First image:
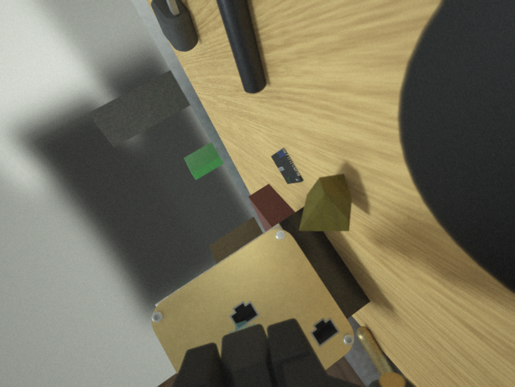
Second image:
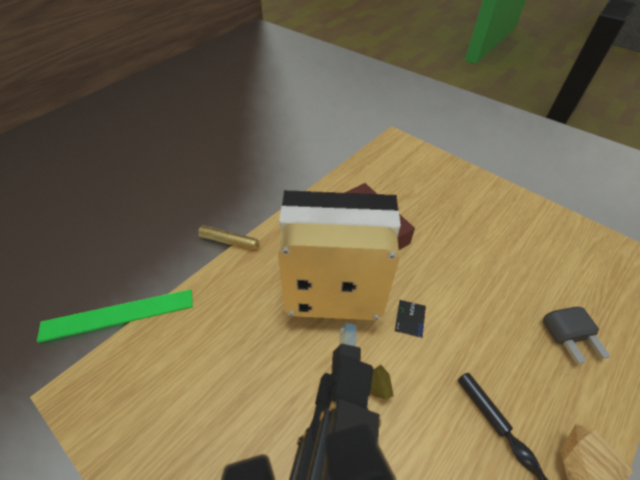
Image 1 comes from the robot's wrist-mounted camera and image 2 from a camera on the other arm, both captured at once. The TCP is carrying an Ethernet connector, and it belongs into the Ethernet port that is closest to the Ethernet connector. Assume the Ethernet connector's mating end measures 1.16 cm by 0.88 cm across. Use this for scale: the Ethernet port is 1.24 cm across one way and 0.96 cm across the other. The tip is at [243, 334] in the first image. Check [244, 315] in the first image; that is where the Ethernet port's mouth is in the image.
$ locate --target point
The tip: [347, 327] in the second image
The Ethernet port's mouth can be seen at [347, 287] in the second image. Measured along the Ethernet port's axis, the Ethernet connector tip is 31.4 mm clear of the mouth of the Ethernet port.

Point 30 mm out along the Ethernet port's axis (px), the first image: [244, 333]
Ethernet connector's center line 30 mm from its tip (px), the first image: [249, 366]
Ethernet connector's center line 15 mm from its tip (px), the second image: [346, 349]
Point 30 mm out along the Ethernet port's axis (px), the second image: [347, 325]
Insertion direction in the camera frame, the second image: [0.05, -0.77, 0.64]
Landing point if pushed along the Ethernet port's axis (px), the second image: [347, 286]
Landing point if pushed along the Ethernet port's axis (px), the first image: [244, 315]

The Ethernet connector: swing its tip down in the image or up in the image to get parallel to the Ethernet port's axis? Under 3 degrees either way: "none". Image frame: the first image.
none

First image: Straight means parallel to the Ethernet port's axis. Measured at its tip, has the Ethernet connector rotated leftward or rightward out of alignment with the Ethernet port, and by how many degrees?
Leftward, 4°

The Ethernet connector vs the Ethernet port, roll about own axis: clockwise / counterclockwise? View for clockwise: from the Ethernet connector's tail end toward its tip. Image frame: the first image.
Clockwise

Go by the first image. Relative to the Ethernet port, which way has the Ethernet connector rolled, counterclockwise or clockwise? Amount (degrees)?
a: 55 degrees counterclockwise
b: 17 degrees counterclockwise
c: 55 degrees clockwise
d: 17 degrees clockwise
d
